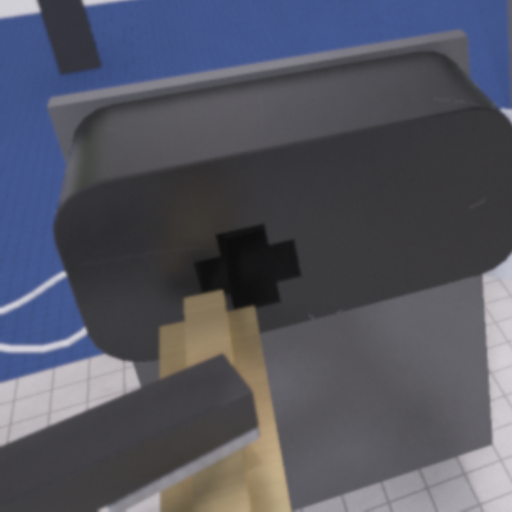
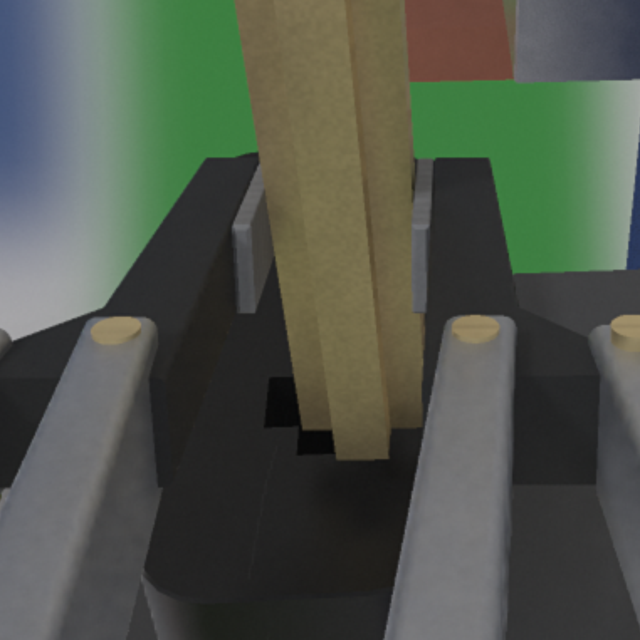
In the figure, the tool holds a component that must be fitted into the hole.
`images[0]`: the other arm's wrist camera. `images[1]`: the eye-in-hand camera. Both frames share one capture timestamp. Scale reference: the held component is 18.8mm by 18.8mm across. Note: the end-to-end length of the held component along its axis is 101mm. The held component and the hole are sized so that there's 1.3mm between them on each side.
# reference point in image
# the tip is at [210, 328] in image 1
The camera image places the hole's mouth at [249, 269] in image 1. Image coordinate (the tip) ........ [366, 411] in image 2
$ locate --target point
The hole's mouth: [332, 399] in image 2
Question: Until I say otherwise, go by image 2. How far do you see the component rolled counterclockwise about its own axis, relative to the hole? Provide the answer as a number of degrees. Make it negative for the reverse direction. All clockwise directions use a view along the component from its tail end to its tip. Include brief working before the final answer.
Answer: Across its tip, its midline runs from [311, 413] to [422, 410]
Matched to the hole, that would run from [311, 414] to [422, 408]
So it's rolled about 2° clockwise
So: -2
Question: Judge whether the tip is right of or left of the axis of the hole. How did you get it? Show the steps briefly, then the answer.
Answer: Tip at [366, 411], hole at [332, 399]
Gap along the axis ≈ 9.0 mm
Pushed straight in, it lands at [369, 448]
Its miss has a component of 33.3 px right
Scale that way ≈ 6.24 px/mm
Offset = 33.3 / 6.24 = 5.3 mm
So: Right
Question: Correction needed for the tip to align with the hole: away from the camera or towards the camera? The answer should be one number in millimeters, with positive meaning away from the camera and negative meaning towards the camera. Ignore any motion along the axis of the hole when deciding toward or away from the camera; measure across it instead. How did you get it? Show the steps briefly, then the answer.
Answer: Image 2: tip at [366, 411], hole at [332, 399]
Image 1: tip at [210, 328], hole at [249, 269]
Let g be the gap along the axis, d the offset away from image 2's camera, and s the offset to the right in image 2
s ≈ 5.3 mm
In image 2 it looks -2.5 mm out along the axis: 0.63 g + 0.77 d - 0.02 s = -2.5
In image 1 it looks -9.7 mm across the axis (right is positive): 0.99 d + 0.13 s = -9.7
Solving: g = 9.0 mm, d = -10.5 mm
So: 10.5
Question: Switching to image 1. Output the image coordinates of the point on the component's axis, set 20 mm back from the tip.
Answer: [216, 390]
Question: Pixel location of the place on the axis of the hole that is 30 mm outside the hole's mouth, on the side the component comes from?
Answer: [264, 356]
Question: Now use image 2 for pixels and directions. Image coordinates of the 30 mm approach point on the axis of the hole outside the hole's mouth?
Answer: [319, 270]
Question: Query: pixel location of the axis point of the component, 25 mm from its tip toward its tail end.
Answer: [354, 298]
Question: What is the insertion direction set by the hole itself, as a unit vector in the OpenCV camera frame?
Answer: [-0.01, 0.81, 0.59]
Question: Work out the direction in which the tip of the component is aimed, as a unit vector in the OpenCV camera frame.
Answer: [0.01, 0.81, 0.59]
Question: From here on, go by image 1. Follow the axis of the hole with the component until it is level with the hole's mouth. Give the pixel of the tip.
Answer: [208, 303]
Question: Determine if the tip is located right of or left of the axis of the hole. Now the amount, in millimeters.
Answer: Left, 9.4 mm
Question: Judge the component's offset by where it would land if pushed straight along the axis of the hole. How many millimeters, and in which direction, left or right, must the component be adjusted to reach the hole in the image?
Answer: 9.4 mm, right
